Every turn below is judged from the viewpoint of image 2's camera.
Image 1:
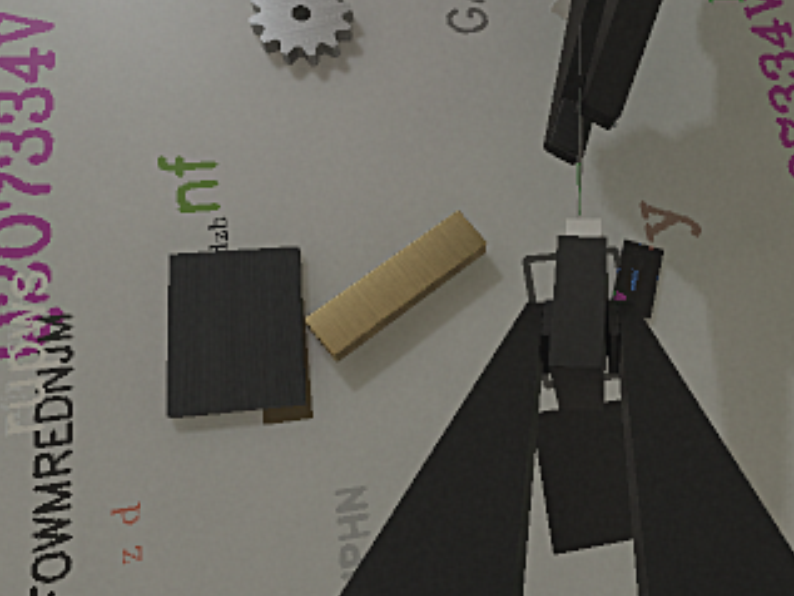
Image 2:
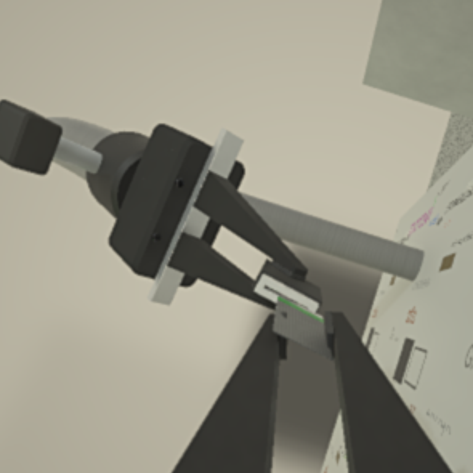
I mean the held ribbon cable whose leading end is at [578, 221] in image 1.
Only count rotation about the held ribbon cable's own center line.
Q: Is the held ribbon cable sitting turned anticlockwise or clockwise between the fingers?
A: Clockwise
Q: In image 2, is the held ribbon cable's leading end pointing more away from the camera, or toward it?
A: Away
